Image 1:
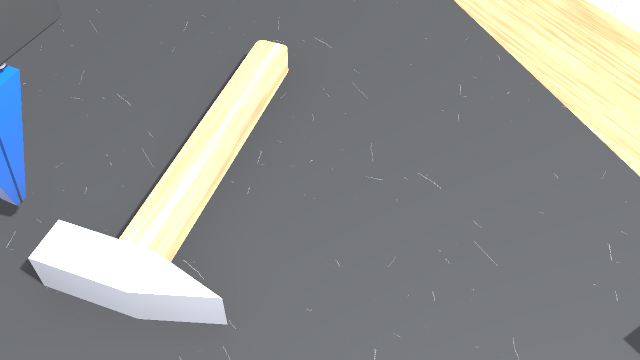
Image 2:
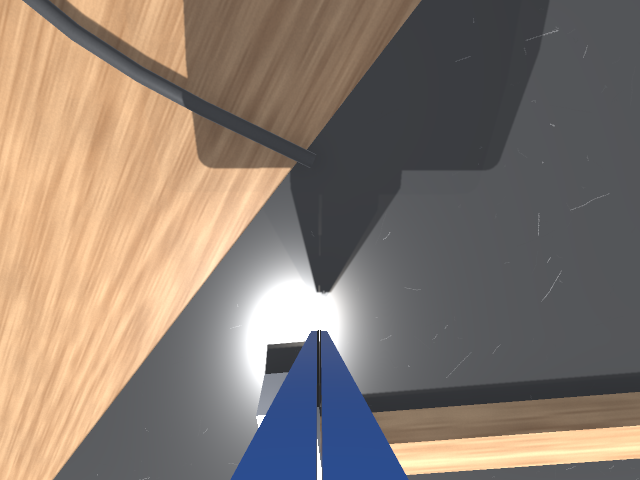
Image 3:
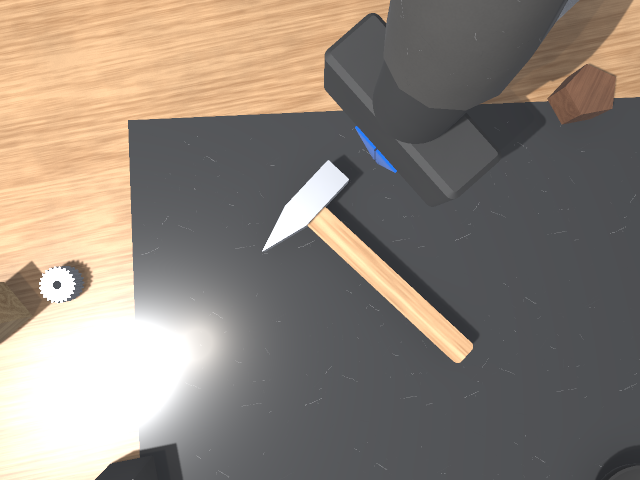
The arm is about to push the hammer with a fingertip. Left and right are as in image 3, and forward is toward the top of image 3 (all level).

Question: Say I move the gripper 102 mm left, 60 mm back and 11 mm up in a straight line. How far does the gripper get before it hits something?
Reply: About 31 mm
